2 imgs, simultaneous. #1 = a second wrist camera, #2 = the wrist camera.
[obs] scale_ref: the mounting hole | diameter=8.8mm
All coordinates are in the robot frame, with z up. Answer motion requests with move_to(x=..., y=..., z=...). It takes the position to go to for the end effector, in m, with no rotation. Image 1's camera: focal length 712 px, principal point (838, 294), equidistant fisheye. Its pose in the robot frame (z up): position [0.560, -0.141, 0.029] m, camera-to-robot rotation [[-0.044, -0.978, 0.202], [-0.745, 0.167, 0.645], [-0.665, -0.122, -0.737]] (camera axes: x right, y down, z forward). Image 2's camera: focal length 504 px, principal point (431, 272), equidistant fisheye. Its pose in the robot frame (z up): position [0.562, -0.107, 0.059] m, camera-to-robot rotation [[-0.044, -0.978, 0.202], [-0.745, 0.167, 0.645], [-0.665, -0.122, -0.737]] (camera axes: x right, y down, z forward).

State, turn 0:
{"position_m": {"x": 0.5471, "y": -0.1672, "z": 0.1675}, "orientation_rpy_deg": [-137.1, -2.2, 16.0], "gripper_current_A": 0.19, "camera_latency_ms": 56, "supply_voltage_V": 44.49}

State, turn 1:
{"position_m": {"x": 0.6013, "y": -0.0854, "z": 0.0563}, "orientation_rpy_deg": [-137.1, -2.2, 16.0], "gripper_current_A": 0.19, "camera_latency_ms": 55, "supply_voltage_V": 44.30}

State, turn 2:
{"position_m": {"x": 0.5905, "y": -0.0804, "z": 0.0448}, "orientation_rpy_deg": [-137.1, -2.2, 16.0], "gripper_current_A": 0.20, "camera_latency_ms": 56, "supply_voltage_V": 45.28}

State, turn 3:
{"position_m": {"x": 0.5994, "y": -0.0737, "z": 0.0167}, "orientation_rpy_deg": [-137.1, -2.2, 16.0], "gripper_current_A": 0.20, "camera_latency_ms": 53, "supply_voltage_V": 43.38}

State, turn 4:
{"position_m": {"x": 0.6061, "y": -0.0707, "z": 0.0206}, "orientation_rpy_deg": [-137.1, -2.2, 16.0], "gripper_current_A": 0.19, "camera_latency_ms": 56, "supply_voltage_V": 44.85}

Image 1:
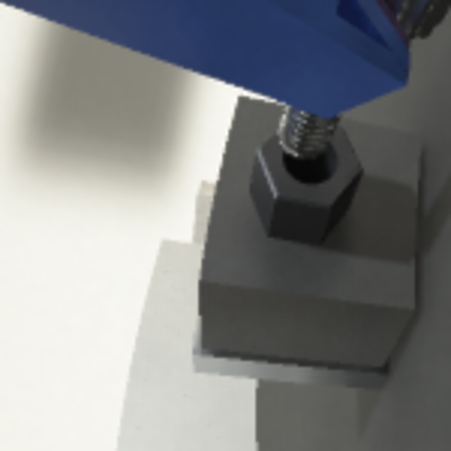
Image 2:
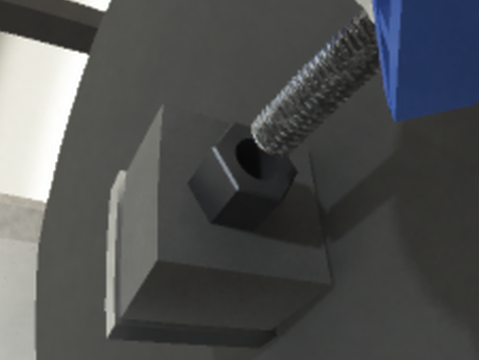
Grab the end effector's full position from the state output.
{"x": 0.6061, "y": -0.0707, "z": 0.0206}

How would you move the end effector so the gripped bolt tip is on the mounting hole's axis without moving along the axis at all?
move_to(x=0.6081, y=-0.0701, z=0.0185)
